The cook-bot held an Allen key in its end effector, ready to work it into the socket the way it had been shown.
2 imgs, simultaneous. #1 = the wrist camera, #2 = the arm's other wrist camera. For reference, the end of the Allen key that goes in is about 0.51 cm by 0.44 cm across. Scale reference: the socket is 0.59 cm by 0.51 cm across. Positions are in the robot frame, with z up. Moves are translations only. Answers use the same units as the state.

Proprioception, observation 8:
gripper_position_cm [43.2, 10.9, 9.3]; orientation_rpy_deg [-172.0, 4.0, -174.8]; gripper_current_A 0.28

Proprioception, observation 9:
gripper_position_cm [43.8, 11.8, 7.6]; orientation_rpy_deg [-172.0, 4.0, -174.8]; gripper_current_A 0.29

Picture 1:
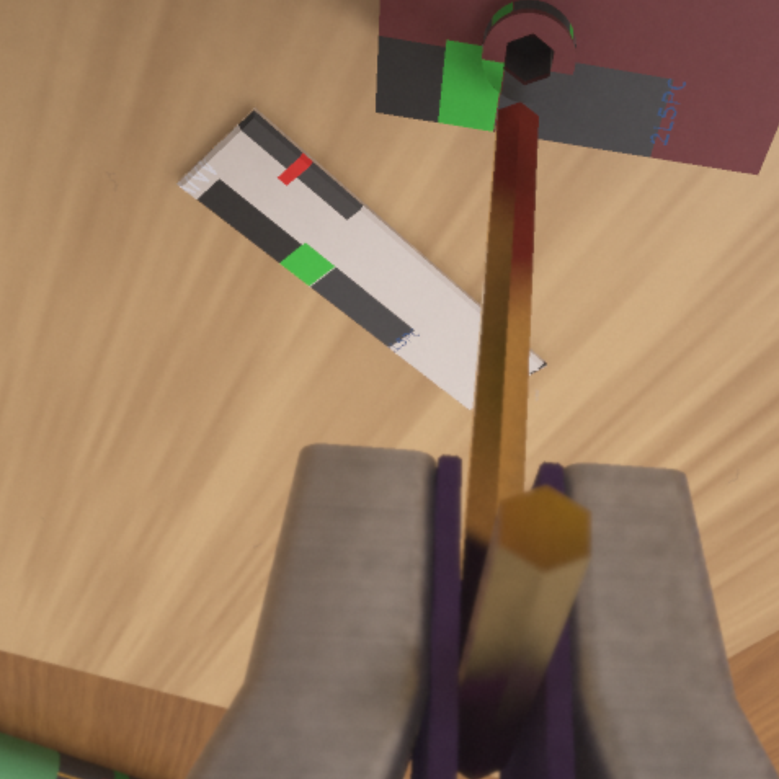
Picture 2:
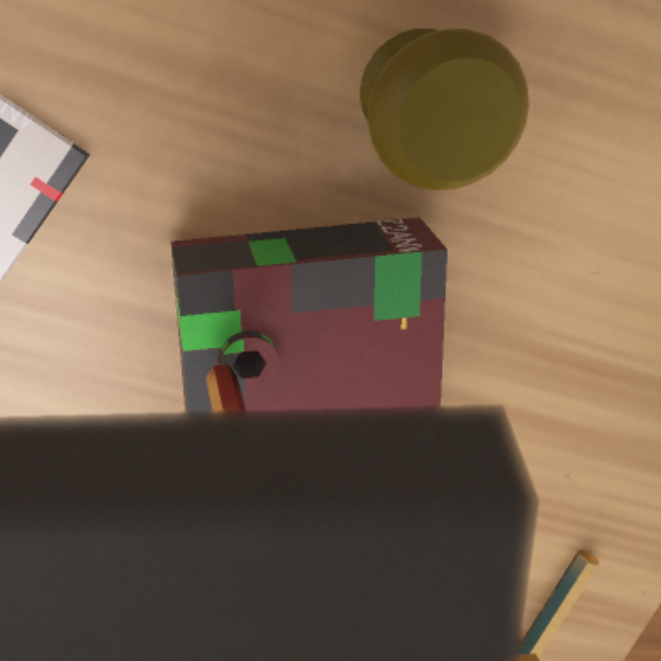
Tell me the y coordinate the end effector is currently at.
11.8

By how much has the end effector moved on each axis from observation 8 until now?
[0.6, 0.9, -1.7]
